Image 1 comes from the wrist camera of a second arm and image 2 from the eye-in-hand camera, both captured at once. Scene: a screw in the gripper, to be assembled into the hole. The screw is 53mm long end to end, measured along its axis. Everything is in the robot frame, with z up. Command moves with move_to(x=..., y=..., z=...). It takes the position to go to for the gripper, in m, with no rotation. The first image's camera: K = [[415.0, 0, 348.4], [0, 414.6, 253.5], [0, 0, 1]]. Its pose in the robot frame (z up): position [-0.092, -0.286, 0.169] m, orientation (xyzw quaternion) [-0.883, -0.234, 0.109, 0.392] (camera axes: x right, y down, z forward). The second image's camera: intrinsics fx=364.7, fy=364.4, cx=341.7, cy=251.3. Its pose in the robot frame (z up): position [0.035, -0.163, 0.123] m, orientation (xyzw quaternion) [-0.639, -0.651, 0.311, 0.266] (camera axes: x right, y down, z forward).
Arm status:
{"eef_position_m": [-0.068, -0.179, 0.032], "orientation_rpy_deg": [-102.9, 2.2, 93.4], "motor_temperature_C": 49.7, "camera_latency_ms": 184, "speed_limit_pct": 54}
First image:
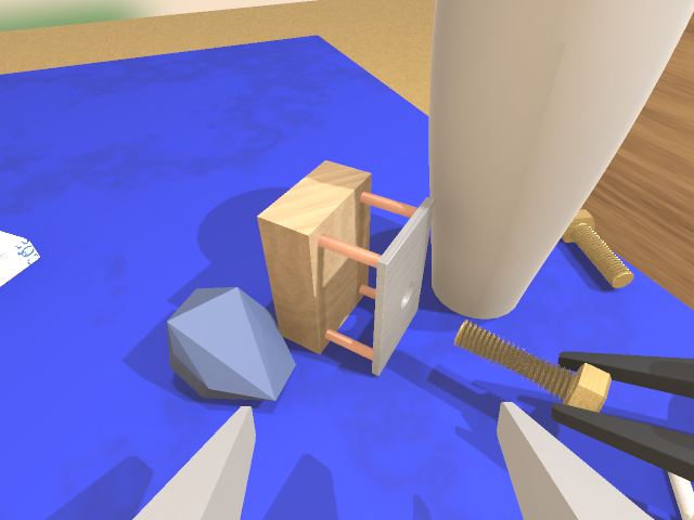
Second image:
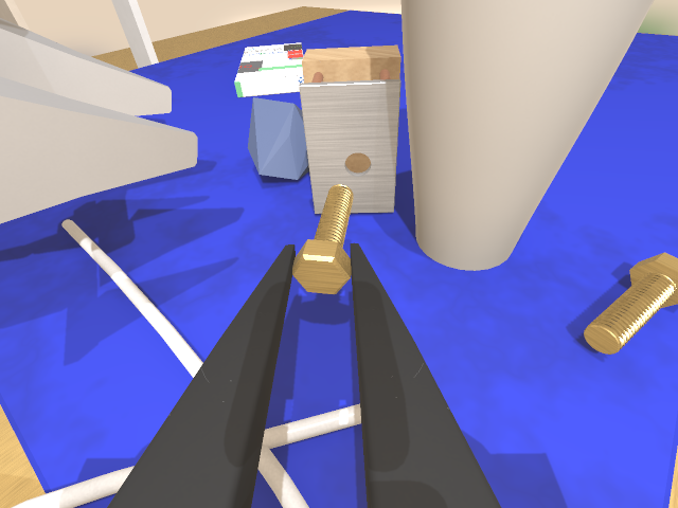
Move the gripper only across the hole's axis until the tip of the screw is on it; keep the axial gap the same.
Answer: move_to(x=-0.068, y=-0.172, z=0.032)
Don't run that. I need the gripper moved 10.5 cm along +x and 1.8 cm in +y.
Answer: move_to(x=0.037, y=-0.161, z=0.032)
